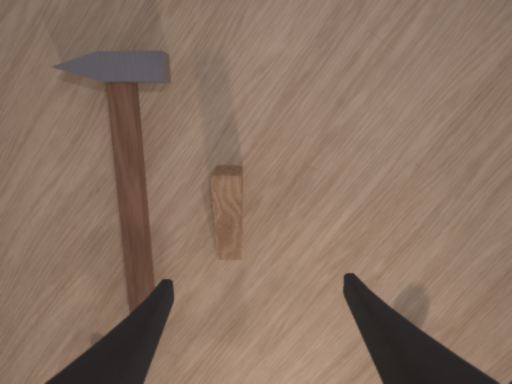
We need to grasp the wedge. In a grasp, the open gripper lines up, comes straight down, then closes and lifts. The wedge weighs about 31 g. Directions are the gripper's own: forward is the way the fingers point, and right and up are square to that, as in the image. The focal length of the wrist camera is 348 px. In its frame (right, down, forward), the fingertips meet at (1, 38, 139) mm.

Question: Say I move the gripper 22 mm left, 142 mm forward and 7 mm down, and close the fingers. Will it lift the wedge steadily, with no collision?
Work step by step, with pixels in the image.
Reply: Open fingertips: (186, 208) and (271, 206)
Their height above the table: 29 mm
Way in: clear.
The fingers overlap it by 8 mm from their tips.
Width at the pads: 22 mm
Once gripped, the pads press on it head-on.
Weight: about 31 g
Center of mass: (228, 204), 1 mm horizontally from the middle of where it's gripped
The pads can hold that.
Answer: Yes
